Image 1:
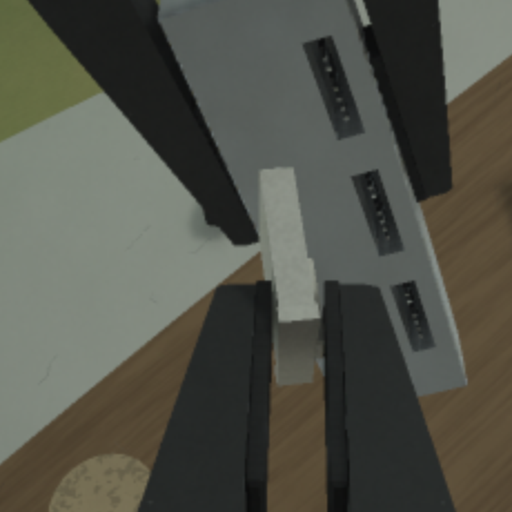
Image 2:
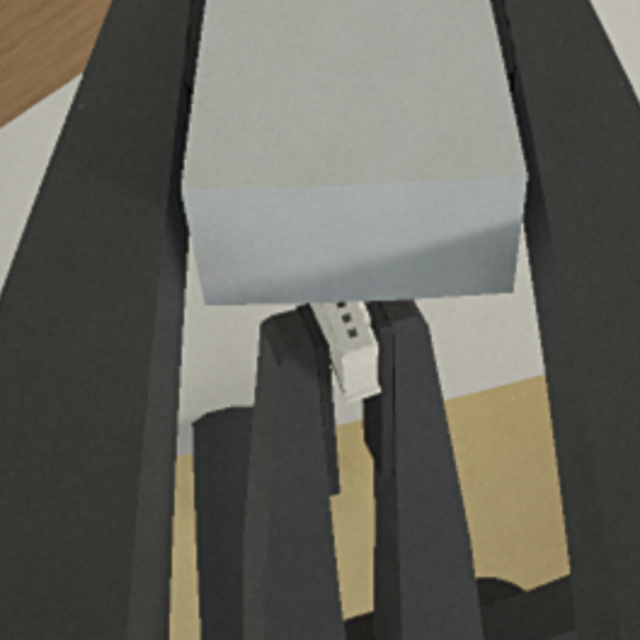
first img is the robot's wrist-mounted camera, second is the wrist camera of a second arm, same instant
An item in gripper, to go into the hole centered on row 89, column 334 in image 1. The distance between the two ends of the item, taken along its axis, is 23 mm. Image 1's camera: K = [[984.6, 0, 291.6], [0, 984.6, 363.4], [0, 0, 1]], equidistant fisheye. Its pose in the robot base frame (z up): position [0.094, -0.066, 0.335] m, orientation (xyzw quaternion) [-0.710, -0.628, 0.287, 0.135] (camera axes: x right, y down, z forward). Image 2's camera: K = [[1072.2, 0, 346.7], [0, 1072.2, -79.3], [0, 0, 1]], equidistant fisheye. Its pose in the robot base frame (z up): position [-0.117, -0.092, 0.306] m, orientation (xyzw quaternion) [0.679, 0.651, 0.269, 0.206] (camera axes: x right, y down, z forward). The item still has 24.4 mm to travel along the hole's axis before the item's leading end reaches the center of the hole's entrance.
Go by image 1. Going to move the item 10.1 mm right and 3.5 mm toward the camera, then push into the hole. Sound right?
No. Tilt the item's rear end 5 degrees left and 19 degrees toward the camera, pivoting on its leading end. Twist it 18 degrees counterclockwise, as seen from its rear end. Then make that move, and guide it straight in.

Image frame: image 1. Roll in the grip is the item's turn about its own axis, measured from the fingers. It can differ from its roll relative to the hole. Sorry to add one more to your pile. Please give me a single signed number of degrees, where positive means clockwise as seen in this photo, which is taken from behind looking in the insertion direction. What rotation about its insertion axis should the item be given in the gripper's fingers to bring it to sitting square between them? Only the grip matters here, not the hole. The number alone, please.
-2
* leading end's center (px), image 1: (275, 205)
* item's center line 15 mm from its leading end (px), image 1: (288, 299)
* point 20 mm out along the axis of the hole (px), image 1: (343, 162)
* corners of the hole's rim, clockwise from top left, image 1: (301, 43), (331, 35), (365, 132), (337, 140)
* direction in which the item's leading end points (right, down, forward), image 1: [-0.13, -0.91, 0.39]
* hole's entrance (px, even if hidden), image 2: (424, 140)
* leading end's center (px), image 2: (332, 281)
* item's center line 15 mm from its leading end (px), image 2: (336, 316)
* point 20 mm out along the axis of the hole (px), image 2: (421, 260)
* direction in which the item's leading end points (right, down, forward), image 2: [-0.02, -0.61, -0.79]
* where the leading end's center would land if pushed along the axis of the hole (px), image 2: (323, 138)
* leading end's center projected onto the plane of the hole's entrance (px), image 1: (272, 111)
